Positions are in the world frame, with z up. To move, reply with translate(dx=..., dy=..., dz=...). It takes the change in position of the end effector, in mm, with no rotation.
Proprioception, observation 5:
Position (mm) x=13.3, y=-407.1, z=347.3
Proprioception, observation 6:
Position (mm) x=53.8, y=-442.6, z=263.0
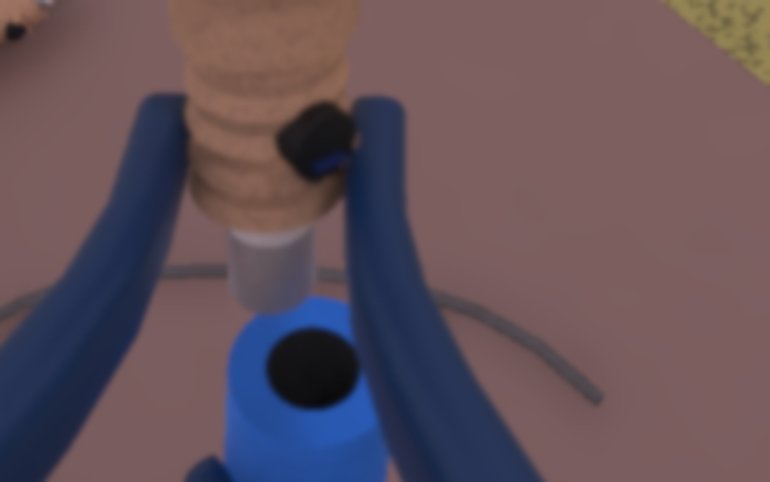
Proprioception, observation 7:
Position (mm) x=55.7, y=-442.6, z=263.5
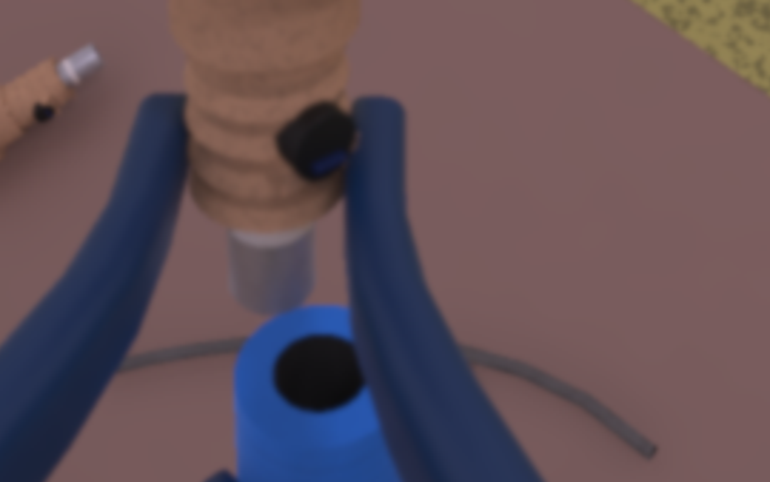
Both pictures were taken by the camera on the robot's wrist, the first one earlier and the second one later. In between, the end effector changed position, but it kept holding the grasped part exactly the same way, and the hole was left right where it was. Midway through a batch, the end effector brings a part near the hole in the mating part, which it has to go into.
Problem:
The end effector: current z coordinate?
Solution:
263.5 mm
